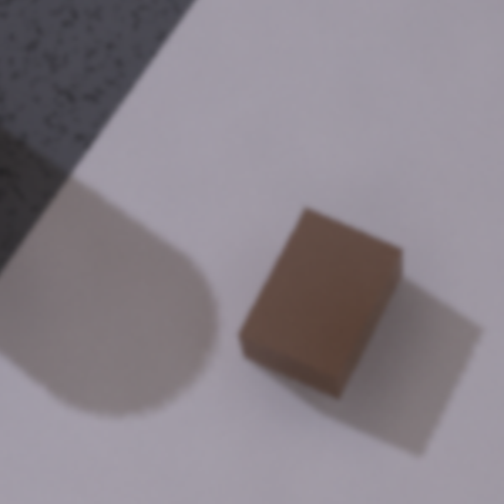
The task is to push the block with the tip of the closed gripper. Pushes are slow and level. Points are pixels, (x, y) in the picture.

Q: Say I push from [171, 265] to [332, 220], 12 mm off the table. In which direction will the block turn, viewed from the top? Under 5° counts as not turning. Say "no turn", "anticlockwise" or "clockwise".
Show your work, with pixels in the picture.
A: In the picture, it goes mostly right.
The center of mass is at [322, 304]. Projected to the push's height, it's at [321, 299].
The push's line passes above the center of mass.
Pushing right, above the center of mass, turns it clockwise.
Answer: clockwise
